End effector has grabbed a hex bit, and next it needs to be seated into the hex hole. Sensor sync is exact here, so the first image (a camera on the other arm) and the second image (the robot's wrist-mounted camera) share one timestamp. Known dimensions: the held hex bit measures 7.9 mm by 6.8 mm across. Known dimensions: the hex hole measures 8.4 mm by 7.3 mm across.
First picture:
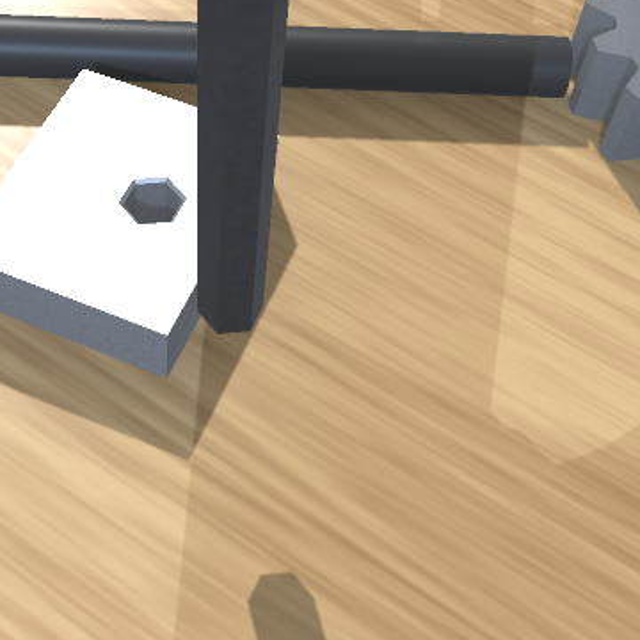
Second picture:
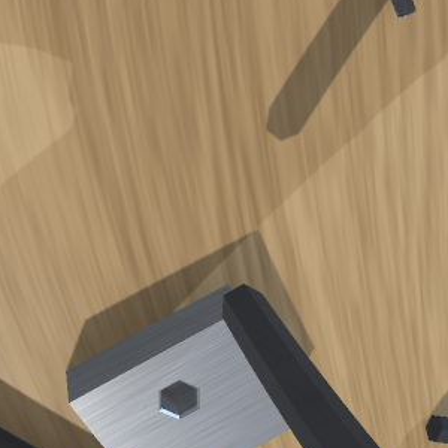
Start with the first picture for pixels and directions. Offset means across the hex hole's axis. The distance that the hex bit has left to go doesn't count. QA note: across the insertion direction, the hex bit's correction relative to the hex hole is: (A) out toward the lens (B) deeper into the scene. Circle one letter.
B

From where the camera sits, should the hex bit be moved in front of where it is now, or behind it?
behind

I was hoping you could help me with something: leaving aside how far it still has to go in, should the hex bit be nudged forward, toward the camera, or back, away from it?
back

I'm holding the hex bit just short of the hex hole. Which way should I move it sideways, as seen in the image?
Left.

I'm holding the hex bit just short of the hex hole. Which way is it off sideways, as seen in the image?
Right.

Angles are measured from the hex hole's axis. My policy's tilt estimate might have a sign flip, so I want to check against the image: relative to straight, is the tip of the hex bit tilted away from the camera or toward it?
The tip is tilted away from the camera.

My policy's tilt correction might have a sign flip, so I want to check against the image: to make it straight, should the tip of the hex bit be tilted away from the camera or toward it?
The tip should be tilted toward the camera.

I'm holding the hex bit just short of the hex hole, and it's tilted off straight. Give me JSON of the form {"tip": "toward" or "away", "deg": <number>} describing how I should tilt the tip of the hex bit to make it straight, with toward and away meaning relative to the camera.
{"tip": "toward", "deg": 2.7}
